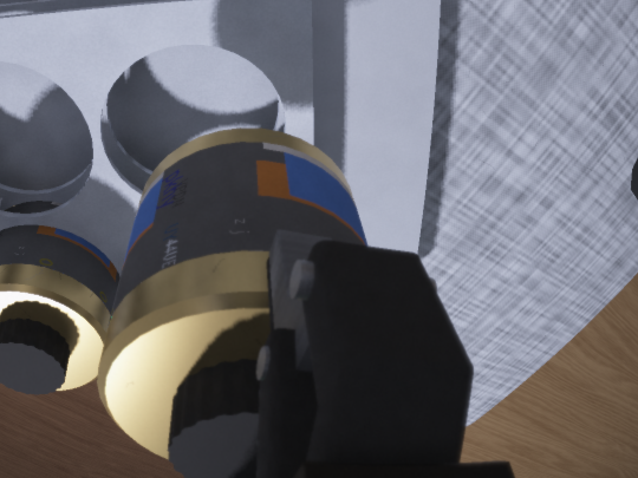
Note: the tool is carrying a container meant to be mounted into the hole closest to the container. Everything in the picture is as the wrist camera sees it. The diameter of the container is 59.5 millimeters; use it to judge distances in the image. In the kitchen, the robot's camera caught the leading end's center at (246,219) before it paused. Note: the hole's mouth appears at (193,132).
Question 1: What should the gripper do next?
Swing the container's rear end 4° right, pivoting on its leading end. Shift the container 14.4 mm left and 4.6 mm towards the camera. Then push it straight in.
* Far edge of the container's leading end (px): (250,292)
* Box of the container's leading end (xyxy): [146, 131, 346, 292]
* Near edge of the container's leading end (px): (242,131)
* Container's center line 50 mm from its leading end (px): (249,356)
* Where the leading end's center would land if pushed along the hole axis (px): (236,141)
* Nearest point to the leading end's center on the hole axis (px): (193,210)
